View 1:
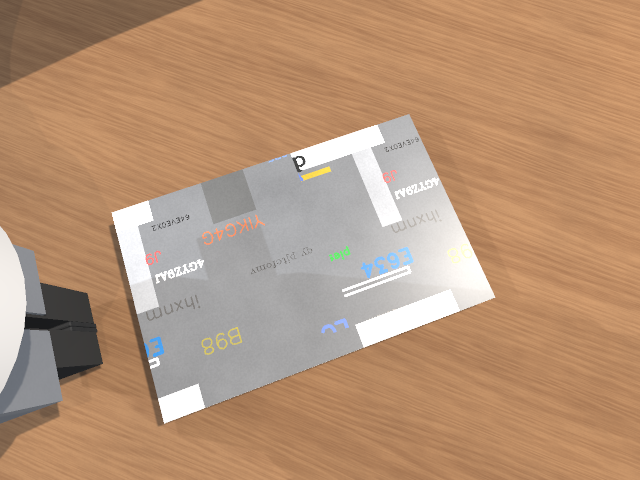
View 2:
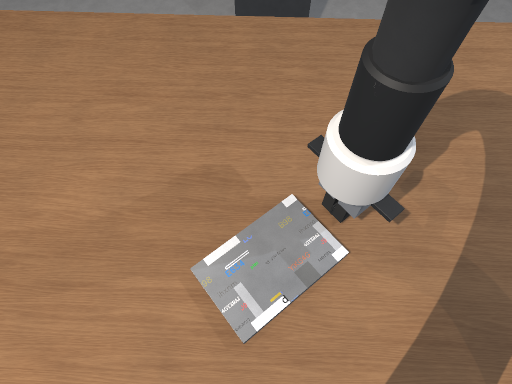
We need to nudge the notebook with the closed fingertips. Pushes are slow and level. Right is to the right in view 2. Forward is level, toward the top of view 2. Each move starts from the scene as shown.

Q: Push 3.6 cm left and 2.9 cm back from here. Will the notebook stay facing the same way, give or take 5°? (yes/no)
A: yes

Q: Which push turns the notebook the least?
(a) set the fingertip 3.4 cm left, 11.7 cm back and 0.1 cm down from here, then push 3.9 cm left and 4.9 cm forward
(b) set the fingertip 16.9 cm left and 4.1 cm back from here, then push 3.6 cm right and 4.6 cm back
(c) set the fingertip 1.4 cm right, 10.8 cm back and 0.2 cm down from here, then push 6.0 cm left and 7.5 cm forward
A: (a)

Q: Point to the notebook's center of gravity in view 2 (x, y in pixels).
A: [270, 262]

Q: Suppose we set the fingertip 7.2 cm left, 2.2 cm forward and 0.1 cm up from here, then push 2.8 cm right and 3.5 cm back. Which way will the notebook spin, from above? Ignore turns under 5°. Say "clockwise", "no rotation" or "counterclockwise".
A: clockwise

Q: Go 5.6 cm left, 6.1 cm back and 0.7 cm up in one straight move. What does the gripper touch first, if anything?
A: The notebook

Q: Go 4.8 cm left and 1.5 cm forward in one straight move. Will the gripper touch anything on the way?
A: Yes
